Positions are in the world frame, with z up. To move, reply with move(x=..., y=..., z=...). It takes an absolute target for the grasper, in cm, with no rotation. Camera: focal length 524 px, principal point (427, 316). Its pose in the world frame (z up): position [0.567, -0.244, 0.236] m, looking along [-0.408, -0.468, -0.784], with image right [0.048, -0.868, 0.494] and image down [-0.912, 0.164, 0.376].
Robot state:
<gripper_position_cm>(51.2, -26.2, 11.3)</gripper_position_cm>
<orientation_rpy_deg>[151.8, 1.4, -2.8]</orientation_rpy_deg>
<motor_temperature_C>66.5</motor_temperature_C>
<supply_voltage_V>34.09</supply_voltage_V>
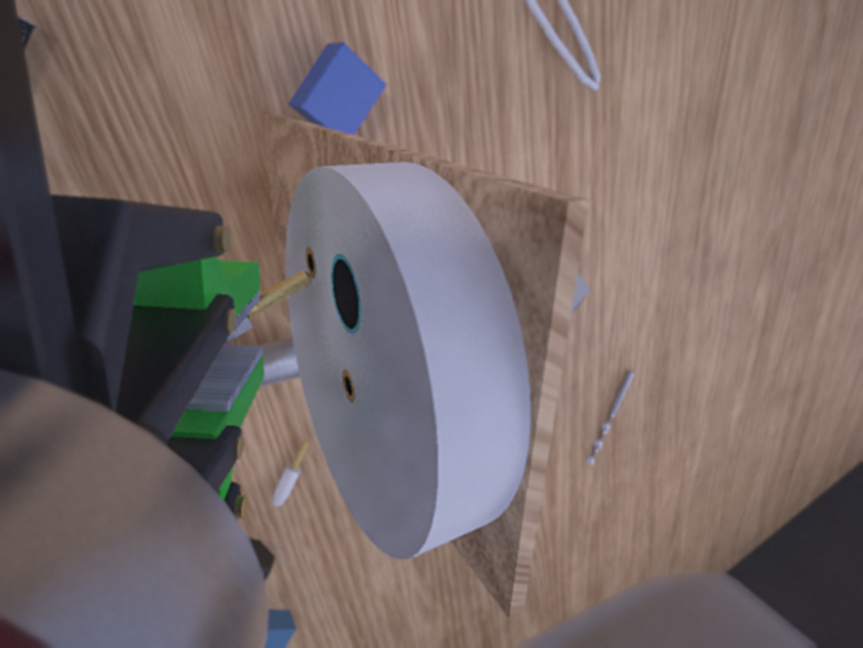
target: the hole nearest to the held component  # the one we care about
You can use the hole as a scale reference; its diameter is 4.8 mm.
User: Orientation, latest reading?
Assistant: [151.8, 1.4, -2.8]
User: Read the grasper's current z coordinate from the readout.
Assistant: 11.3
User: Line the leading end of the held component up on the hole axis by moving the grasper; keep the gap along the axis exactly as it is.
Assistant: move(x=51.6, y=-26.2, z=11.4)
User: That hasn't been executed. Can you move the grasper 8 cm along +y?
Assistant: move(x=51.2, y=-18.2, z=11.3)
